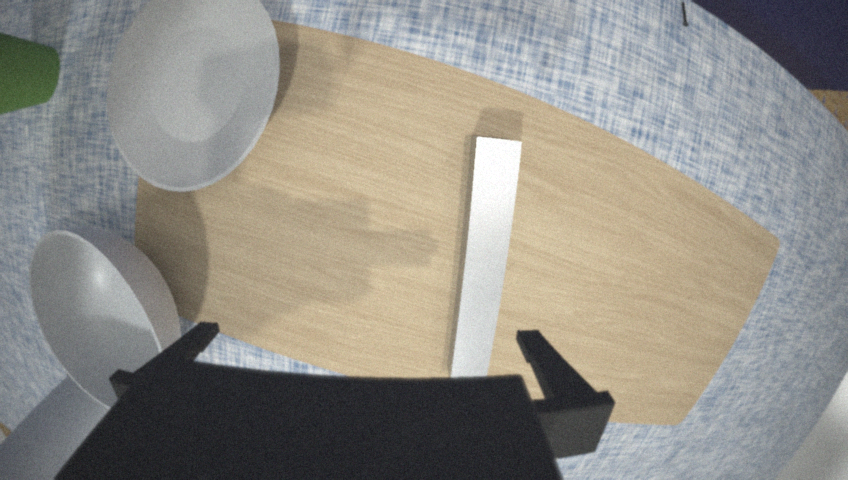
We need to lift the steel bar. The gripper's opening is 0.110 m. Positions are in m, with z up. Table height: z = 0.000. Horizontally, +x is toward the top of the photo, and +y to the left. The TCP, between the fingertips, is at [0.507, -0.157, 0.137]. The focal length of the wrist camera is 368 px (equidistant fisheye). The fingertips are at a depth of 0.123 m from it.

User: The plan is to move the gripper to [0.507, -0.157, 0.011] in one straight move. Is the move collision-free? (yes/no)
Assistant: no
